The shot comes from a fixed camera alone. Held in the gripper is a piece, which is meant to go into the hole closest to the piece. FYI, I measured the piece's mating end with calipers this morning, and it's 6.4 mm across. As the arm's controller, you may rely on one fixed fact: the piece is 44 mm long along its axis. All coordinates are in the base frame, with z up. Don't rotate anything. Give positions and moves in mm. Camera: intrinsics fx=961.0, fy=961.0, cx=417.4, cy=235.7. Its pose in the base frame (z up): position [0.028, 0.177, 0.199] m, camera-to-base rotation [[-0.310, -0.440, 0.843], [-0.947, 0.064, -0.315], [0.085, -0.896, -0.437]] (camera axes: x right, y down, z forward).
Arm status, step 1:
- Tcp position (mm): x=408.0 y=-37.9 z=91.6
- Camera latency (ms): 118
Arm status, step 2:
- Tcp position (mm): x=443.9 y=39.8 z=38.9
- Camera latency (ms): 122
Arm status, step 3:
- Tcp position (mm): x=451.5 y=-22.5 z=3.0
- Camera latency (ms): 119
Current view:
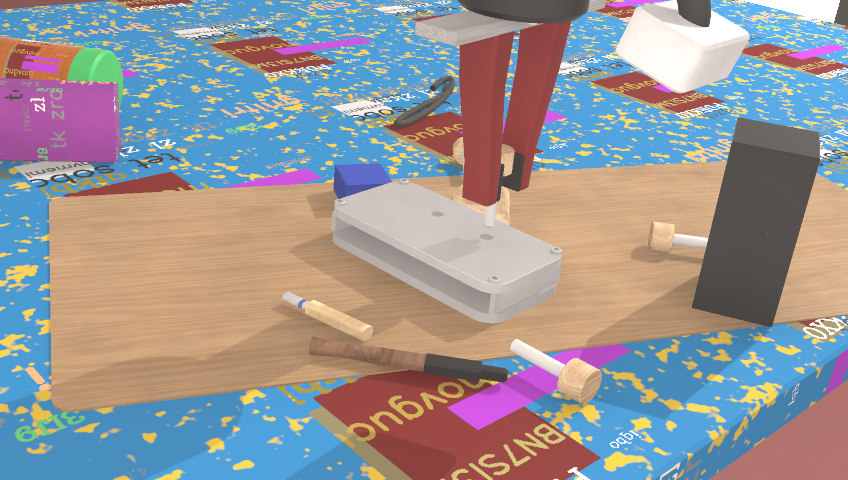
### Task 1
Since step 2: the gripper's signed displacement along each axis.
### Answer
x=7.6 y=-62.3 z=-35.9
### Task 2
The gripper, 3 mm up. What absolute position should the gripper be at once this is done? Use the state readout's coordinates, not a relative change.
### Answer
x=451.5 y=-22.5 z=6.0
